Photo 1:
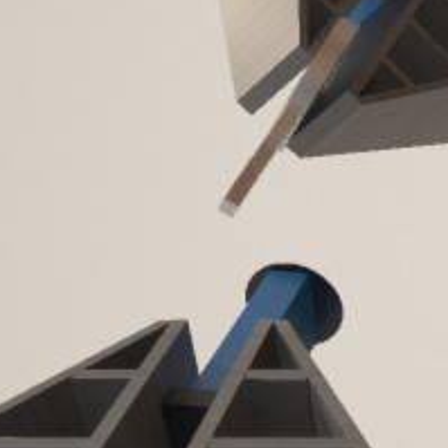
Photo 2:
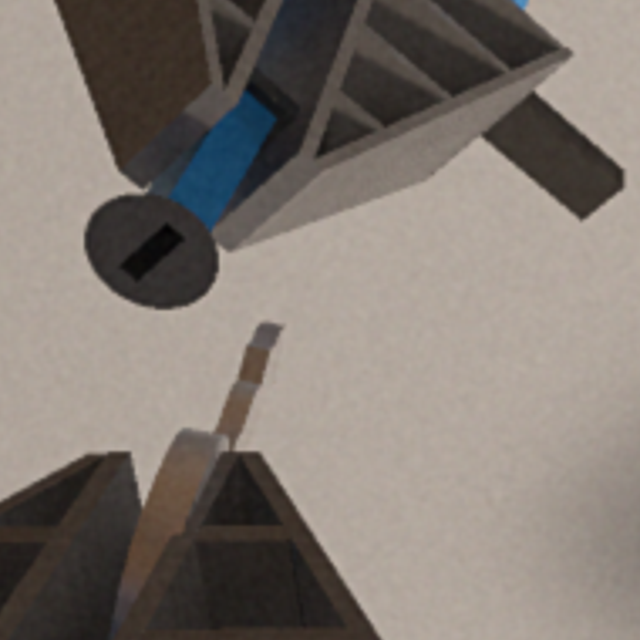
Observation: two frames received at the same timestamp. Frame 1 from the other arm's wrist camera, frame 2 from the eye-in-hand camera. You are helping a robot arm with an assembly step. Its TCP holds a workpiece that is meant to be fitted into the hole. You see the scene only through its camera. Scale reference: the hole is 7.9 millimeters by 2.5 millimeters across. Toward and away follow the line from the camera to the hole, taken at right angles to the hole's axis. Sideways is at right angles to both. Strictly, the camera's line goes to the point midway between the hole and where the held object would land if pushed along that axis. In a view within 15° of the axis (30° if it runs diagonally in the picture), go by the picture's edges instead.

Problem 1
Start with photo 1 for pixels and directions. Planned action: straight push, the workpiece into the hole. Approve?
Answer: Not yet. Swing the workpiece's tail end 2 degrees right and 2 degrees to the far side, pivoting on its leading end. Roll it 34 degrees clockwise, as seen from its tail end. Shift the workpiece 14.8 mm right. Then push it straight in.
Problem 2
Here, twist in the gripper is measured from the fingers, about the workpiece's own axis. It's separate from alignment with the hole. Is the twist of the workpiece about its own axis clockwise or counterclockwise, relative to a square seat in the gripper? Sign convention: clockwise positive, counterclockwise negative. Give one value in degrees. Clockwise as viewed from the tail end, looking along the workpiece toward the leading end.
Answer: 15
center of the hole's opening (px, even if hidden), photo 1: (294, 305)
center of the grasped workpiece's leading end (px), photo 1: (227, 207)
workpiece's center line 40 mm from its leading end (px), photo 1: (315, 79)
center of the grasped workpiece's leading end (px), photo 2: (272, 333)
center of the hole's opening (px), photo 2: (151, 252)
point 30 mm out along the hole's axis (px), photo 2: (43, 427)
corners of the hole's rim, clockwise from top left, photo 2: (117, 266), (166, 221), (186, 238), (137, 282)
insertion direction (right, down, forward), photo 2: [0.04, -0.52, 0.85]
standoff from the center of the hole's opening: 9.8 mm
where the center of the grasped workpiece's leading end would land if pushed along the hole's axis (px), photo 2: (297, 280)
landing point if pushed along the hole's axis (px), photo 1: (199, 244)
